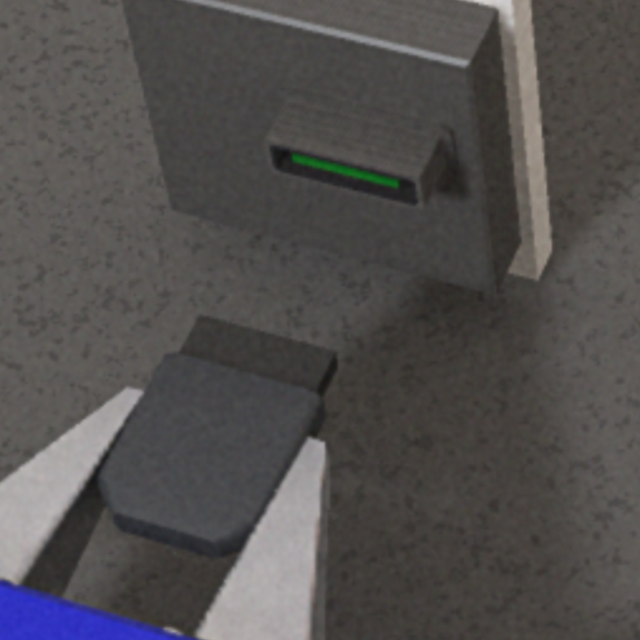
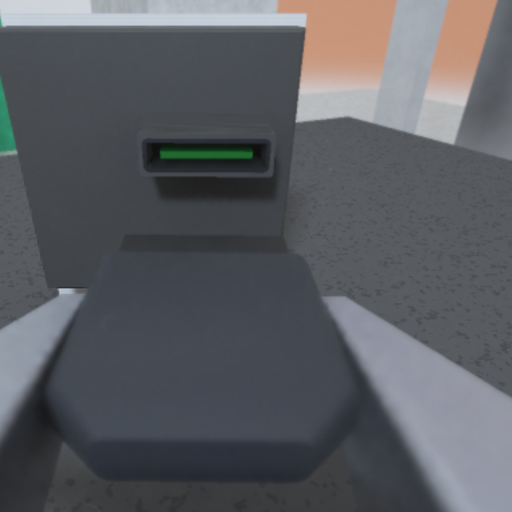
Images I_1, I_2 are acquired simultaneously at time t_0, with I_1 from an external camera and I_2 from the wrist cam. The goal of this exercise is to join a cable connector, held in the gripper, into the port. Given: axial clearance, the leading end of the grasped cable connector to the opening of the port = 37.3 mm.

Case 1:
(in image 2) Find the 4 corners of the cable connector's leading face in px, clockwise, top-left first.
[125, 233], [283, 235], [280, 261], [127, 259]
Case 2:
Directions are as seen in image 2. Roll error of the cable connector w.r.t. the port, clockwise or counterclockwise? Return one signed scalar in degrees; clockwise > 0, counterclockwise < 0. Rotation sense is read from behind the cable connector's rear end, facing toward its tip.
0
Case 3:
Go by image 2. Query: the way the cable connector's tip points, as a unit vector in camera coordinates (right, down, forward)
[0.01, -0.55, 0.84]
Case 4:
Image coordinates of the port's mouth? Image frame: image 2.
[206, 155]
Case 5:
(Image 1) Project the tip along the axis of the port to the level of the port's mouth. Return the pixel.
[346, 194]
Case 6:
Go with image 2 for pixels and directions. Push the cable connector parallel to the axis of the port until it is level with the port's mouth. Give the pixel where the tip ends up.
[205, 180]
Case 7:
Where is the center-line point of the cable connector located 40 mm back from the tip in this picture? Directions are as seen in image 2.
[202, 415]
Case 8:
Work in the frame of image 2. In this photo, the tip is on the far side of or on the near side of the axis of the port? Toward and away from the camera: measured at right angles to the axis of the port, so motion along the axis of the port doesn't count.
far side
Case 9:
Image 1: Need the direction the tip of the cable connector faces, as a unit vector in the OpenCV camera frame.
[0.35, -0.70, 0.63]
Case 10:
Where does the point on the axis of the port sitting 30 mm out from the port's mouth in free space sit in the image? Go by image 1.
[281, 291]
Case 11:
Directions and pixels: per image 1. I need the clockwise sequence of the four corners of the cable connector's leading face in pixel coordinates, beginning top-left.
[200, 313], [336, 350], [338, 367], [203, 330]
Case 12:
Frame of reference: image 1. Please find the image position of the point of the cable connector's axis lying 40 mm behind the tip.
[179, 510]
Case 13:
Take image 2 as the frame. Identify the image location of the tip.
[204, 247]
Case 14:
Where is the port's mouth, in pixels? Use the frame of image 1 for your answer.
[343, 175]
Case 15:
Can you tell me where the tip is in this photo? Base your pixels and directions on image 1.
[269, 340]
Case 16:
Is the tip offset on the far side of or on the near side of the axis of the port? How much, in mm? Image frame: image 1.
far side, 5.6 mm
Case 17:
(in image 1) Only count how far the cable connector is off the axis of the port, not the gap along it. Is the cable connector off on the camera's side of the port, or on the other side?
the other side
